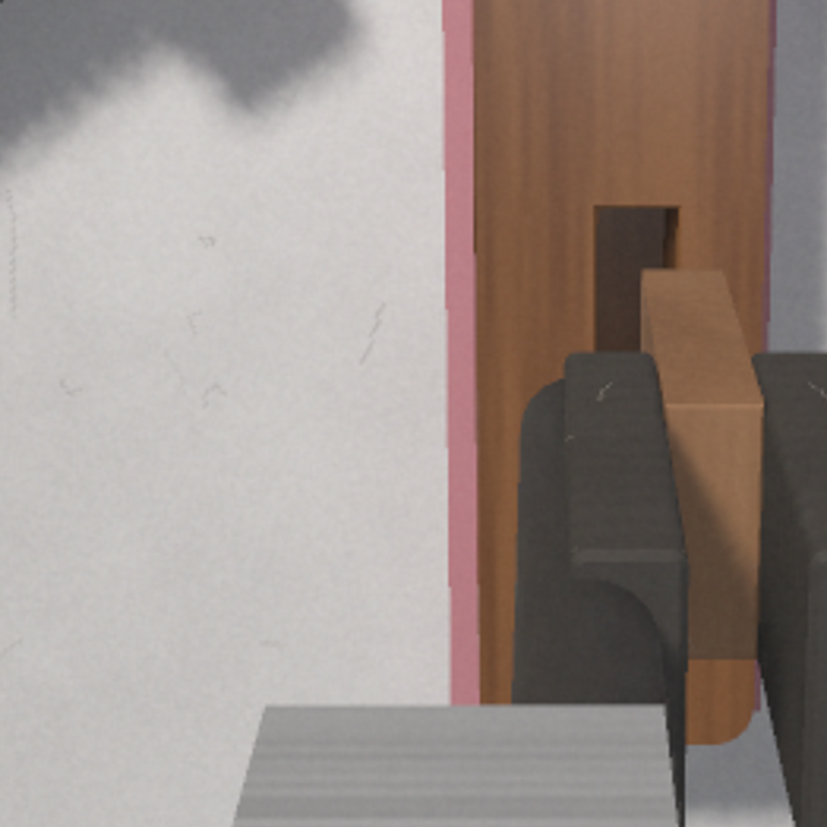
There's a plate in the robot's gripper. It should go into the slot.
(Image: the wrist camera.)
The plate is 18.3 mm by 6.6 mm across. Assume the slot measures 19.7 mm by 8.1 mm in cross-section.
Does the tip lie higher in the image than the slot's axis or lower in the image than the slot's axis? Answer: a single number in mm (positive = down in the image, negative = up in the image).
-2.7

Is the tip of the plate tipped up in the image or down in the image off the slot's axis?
up

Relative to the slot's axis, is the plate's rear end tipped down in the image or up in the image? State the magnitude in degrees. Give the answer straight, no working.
down, 2.6°

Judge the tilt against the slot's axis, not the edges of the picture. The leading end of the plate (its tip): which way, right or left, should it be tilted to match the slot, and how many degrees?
Left, 2.5°

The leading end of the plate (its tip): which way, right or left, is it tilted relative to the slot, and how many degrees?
Right, 2.5°

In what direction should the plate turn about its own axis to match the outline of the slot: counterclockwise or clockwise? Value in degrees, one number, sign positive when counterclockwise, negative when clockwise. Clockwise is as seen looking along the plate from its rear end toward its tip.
0.0
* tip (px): (680, 376)
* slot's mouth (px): (637, 306)
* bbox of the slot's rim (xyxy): [596, 209, 678, 401]
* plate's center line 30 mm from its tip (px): (704, 496)

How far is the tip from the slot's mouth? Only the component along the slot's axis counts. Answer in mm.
Can't tell exactly from nearly end-on: probably 32 to 57 mm. A side view would settle it.
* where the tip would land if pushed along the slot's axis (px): (639, 279)
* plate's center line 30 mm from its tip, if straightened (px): (722, 477)
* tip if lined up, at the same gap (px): (677, 408)
